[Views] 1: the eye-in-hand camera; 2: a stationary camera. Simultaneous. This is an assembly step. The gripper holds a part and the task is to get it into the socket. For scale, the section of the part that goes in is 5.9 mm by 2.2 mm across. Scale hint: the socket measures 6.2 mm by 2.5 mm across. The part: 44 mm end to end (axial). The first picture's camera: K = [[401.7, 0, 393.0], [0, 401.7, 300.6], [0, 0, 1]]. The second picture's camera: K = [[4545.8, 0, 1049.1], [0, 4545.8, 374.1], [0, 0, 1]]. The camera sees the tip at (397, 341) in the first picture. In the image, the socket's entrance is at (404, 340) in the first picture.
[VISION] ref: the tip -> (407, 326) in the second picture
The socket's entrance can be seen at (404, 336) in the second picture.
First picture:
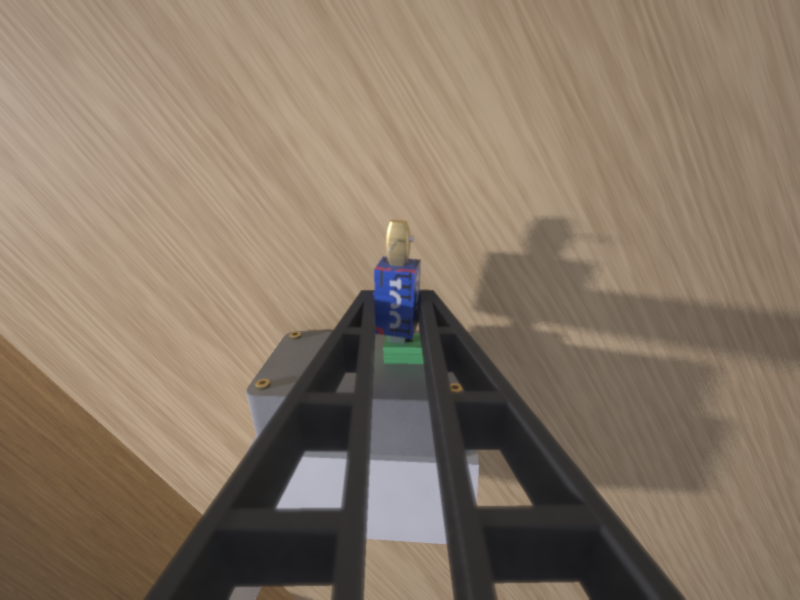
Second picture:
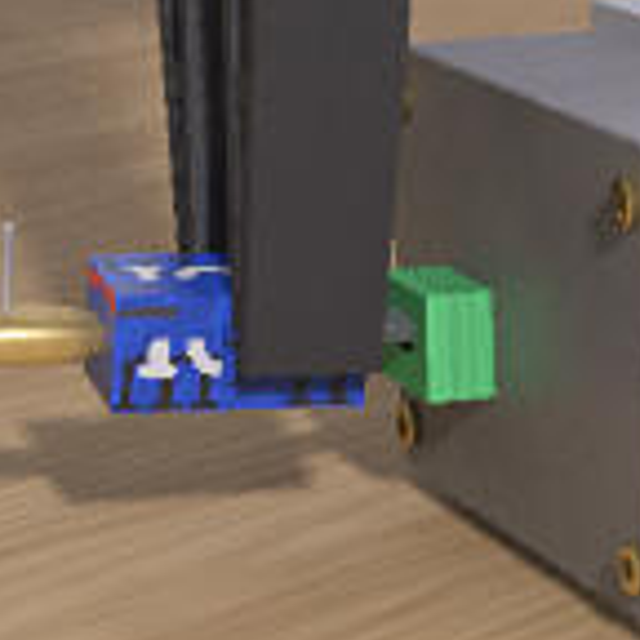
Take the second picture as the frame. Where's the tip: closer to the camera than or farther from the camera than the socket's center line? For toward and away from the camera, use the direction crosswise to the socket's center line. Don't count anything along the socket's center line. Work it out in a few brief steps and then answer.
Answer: The second picture: tip at (407, 326), socket at (404, 336)
The first picture: tip at (397, 341), socket at (404, 340)
Let g be the gap along the axis, d the offset away from the second picture's camera, and s the offset downward in the second picture
s ≈ -0.9 mm
In the second picture it looks -0.4 mm out along the axis: 0.95 g + 0.3 d = -0.4
In the first picture it looks -2.5 mm across the axis (right is positive): 0.99 d - 0.12 s = -2.5
Solving: g = 0.4 mm, d = -2.6 mm
Answer: closer

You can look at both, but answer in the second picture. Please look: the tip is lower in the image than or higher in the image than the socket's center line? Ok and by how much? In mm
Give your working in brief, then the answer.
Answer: Tip at (407, 326), socket at (404, 336)
Gap along the axis ≈ 0.4 mm
Pushed straight in, it lands at (411, 325)
Its miss has a component of 9.7 px up in the image
Scale that way ≈ 10.31 px/mm
Offset = 9.7 / 10.31 = 0.9 mm
Answer: higher, 0.9 mm

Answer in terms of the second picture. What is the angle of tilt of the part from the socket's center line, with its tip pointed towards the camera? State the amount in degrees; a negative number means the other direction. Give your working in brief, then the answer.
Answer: If it were straight, the part would be seen about 72° from end-on
It's seen about 75° from end-on
Its tail end leans 75 - 72 = 3° farther from the camera, so its tip points closer to the camera
Answer: 3

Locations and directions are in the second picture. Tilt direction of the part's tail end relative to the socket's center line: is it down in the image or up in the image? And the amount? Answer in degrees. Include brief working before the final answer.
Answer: Tip at (407, 326)
30 mm back along its center line: (96, 333)
If it were straight, that would be at (101, 356)
The difference has a component of 23.3 px up in the image
At about 10.65 px/mm, that's 23.3 / 10.65 = 2.2 mm
Its tail end leans asin(2.2 / 30) = 4° that way, so its tip points down in the image
Answer: up, 4°
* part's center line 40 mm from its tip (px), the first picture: (398, 233)
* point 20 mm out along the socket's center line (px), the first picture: (402, 288)
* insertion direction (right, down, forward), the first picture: [0.05, 0.91, 0.41]
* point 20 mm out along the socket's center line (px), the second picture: (203, 356)
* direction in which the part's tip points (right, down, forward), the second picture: [0.92, -0.03, 0.39]
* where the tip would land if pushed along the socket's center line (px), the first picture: (397, 342)
